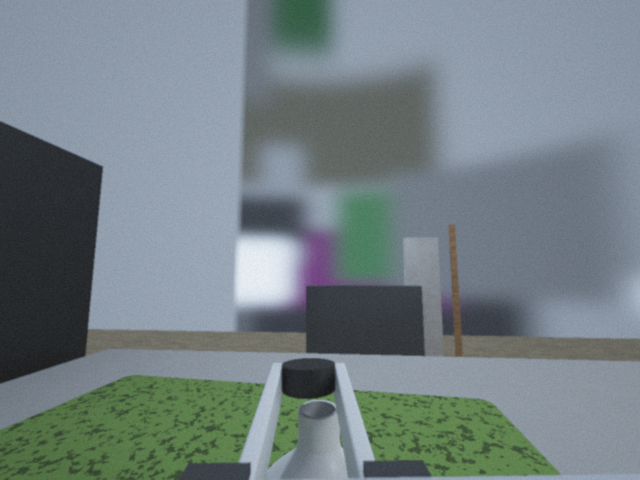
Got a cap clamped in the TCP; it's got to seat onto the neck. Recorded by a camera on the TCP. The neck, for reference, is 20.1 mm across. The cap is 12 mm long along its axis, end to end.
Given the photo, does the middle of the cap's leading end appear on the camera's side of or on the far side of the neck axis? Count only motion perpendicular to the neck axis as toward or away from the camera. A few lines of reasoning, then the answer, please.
Leading end at (308,389), neck at (318,408)
Gap along the axis ≈ 11.1 mm
Pushed straight on, it lands at (308,414)
Its miss has a component of 5.9 px towards the camera
Scale that way ≈ 1.03 px/mm
Offset = 5.9 / 1.03 = 5.7 mm
So: Camera's side

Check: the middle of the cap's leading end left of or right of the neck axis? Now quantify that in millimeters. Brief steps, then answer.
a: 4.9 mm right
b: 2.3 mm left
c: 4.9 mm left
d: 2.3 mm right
Leading end at (308,389), neck at (318,408)
Gap along the axis ≈ 11.1 mm
Pushed straight on, it lands at (308,414)
Its miss has a component of 10.1 px left
Scale that way ≈ 2.08 px/mm
Offset = 10.1 / 2.08 = 4.9 mm
So: c

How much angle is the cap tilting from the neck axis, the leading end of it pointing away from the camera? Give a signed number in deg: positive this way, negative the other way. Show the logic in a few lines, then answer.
If it were straight, the cap would be seen about 68° from end-on
It's seen about 74° from end-on
Its rear end leans 74 - 68 = 6° away from the camera, so its leading end points towards the camera
So: -6

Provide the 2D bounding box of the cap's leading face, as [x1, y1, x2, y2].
[281, 381, 335, 399]

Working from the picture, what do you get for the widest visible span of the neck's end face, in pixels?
39 px

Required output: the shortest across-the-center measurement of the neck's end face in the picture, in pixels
19 px

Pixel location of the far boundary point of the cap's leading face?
(309,381)

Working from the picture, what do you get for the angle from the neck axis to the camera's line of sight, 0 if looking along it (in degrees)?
65 degrees

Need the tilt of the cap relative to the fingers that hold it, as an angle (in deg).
99 degrees

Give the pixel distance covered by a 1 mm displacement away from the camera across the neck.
1.0

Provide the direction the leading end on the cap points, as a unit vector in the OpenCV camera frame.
[0.02, 0.98, -0.20]

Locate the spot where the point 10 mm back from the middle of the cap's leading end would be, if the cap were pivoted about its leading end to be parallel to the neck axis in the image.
(308,367)
